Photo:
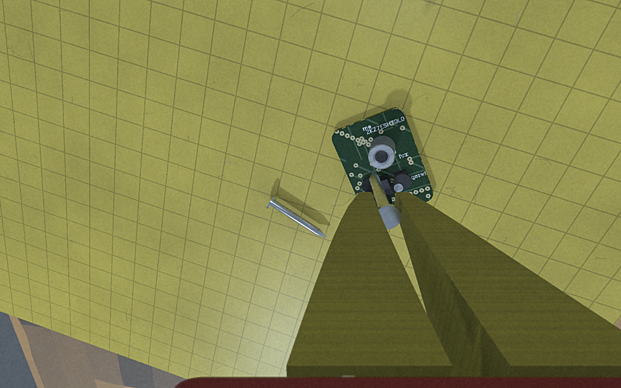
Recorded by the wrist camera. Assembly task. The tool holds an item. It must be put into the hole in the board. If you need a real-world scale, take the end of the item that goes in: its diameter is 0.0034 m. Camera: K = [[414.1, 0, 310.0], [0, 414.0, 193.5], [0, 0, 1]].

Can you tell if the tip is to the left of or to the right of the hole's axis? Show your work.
Tip at [372, 173], hole at [381, 157]
Gap along the axis ≈ 21.6 mm
Pushed straight in, it lands at [376, 152]
Its miss has a component of 5.9 px left
Scale that way ≈ 2.61 px/mm
Offset = 5.9 / 2.61 = 2.3 mm
=> left

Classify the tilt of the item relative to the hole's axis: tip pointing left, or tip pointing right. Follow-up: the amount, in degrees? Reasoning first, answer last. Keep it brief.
Tip at [372, 173]
30 mm back along its center line: [387, 215]
If it were straight, that would be at [365, 214]
The difference has a component of 21.7 px right
At about 3.67 px/mm, that's 21.7 / 3.67 = 5.9 mm
Its tail end leans asin(5.9 / 30) = 11° that way, so its tip points left
=> 11° left

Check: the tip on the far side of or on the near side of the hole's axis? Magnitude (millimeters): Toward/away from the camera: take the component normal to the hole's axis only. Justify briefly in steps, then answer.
Tip at [372, 173], hole at [381, 157]
Gap along the axis ≈ 21.6 mm
Pushed straight in, it lands at [376, 152]
Its miss has a component of 4.6 px to the near side
Scale that way ≈ 2.44 px/mm
Offset = 4.6 / 2.44 = 1.9 mm
=> 1.9 mm to the near side
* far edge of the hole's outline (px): [380, 163]
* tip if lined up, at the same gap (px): [378, 179]
